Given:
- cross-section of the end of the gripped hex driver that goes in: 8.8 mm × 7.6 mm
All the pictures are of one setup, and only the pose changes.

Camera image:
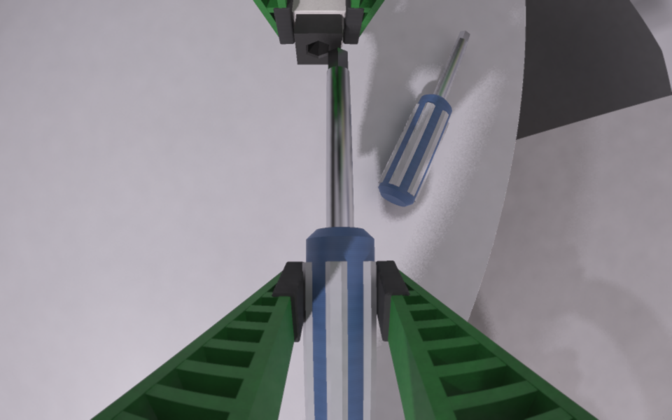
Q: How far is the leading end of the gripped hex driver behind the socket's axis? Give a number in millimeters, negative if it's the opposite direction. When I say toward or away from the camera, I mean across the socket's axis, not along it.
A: 0

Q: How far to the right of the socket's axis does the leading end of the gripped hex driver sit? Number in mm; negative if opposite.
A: 8

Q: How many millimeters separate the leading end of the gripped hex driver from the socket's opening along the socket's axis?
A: 2 mm

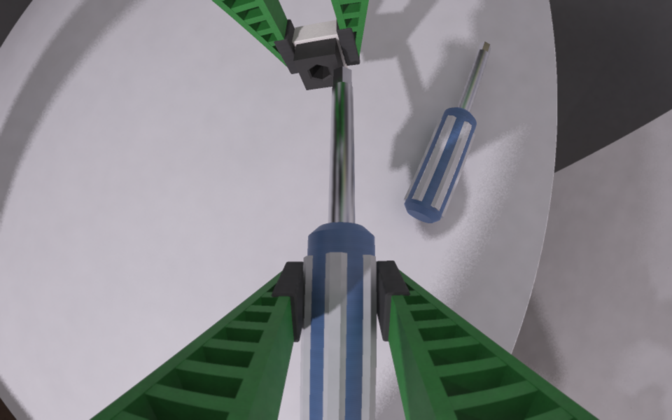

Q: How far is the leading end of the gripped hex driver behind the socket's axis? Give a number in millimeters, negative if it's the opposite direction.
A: -2

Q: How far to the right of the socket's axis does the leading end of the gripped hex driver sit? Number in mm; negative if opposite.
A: 10

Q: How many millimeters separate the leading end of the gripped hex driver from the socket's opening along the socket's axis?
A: 1 mm

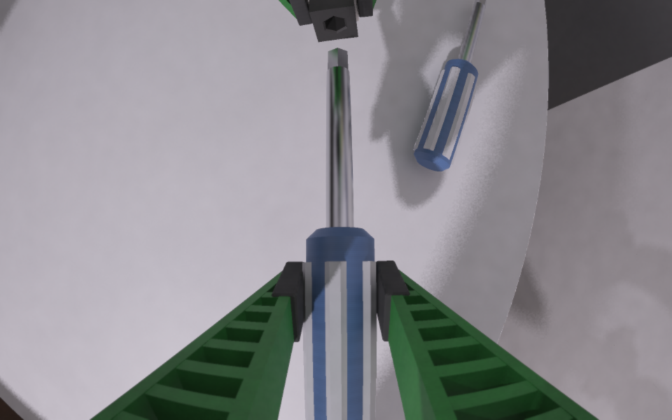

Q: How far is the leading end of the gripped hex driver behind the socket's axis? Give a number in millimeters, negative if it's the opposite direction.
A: 2

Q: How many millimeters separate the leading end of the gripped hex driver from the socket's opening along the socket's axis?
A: 15 mm

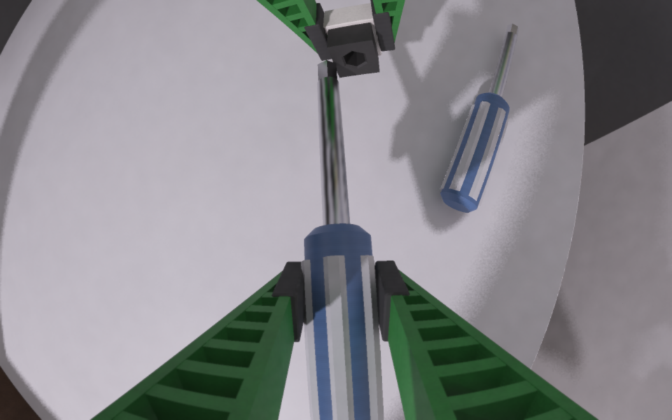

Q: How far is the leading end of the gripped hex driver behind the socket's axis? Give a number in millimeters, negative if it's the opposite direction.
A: 4

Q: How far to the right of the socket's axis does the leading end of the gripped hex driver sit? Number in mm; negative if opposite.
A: -11

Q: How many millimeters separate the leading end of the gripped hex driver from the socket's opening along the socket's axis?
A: 0 mm

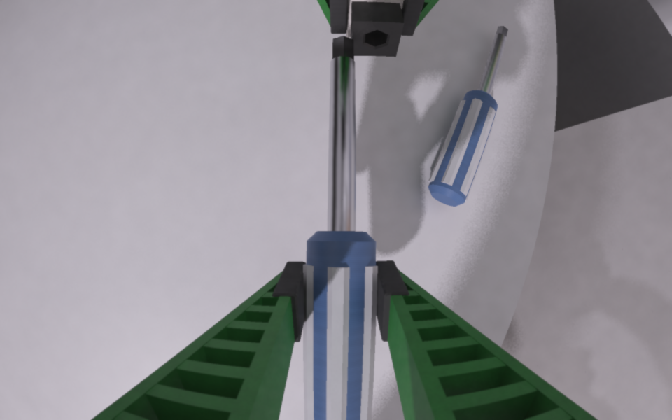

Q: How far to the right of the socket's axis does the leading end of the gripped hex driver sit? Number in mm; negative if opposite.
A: -12

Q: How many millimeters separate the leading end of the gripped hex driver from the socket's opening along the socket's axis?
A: 1 mm
